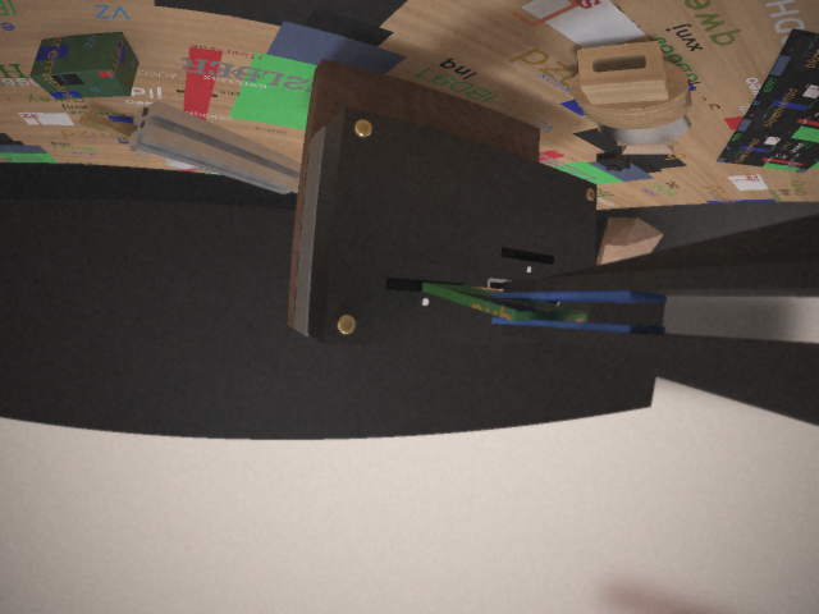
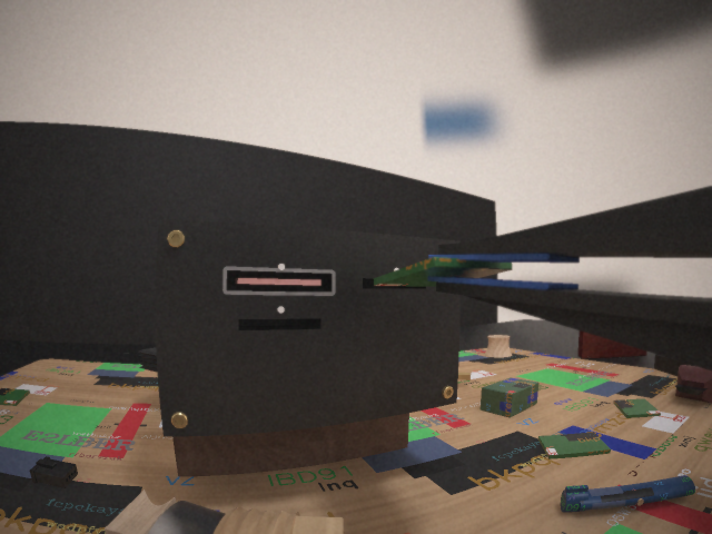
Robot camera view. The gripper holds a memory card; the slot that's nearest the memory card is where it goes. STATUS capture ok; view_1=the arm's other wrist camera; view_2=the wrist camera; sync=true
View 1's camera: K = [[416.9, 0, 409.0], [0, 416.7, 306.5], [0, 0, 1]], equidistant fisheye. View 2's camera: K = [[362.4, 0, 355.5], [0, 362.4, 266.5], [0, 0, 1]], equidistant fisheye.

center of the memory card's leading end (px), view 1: (460,289)
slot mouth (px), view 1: (426,286)
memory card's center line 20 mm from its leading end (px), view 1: (514,305)
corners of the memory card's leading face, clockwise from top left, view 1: (422,282), (494,288), (493,295), (421,290)
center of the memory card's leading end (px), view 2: (409,282)
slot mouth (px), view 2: (396,283)
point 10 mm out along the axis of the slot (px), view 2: (412,283)
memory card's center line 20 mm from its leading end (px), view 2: (447,272)
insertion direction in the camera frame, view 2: [-0.42, 0.05, 0.91]
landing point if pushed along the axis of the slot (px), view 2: (388,283)
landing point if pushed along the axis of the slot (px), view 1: (434,287)

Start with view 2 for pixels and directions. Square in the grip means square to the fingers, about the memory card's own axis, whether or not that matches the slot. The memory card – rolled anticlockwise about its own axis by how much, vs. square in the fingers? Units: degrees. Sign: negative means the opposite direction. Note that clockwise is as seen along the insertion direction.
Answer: 0.5

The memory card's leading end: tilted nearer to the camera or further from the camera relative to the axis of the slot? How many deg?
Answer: 3.1 degrees further

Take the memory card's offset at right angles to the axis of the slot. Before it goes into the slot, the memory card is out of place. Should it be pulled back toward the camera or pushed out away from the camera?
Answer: Pushed out

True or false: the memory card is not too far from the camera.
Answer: True

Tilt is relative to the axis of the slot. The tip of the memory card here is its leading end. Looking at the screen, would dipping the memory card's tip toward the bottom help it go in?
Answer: No

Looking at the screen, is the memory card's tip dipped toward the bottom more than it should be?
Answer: Yes

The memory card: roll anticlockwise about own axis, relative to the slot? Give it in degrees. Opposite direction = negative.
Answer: -0.3

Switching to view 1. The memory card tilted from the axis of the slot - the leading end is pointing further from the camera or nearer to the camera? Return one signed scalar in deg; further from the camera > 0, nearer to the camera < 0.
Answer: -3.4

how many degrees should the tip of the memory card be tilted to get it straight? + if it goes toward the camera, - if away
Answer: -3.4°
